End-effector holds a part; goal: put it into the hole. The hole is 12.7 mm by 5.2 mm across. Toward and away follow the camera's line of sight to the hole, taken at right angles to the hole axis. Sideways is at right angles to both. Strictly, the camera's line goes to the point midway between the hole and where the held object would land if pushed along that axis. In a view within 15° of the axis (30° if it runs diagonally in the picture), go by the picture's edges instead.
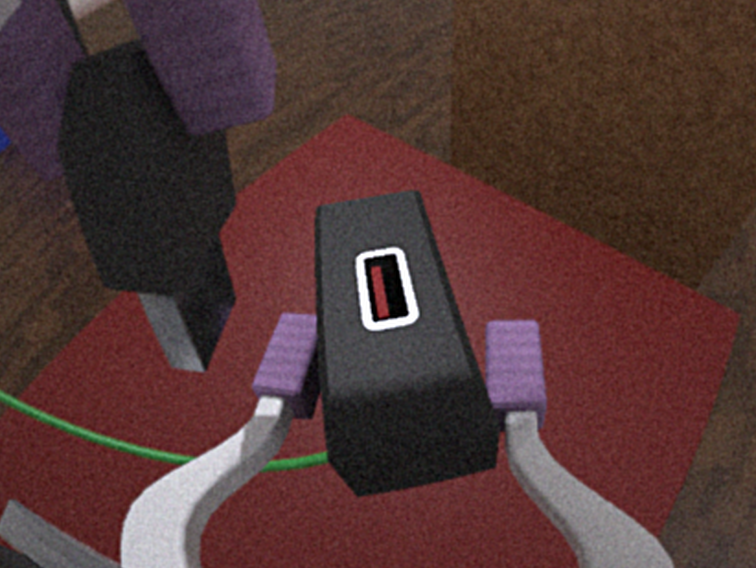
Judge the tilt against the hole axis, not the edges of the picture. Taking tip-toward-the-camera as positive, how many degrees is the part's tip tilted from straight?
4.0 degrees
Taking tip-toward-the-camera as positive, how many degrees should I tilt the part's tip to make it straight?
-4.0 degrees
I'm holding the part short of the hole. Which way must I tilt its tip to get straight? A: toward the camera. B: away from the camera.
B
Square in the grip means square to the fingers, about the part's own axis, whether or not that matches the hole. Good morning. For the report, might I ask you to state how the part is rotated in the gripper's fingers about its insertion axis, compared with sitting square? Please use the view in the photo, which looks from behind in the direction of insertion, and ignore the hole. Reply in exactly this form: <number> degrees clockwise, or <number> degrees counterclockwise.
9.2 degrees clockwise
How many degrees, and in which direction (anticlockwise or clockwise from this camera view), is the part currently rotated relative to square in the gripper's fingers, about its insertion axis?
9.2°, clockwise
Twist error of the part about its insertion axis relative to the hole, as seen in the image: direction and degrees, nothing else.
clockwise 9.9°
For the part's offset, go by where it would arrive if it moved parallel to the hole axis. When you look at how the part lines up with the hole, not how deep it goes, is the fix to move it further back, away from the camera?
Yes
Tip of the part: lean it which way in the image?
Right
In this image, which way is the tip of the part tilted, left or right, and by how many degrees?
Left, 8.4 degrees
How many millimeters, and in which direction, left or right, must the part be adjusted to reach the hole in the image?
24 mm, right
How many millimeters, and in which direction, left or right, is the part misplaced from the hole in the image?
24 mm, left
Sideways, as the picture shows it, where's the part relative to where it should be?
Too far left
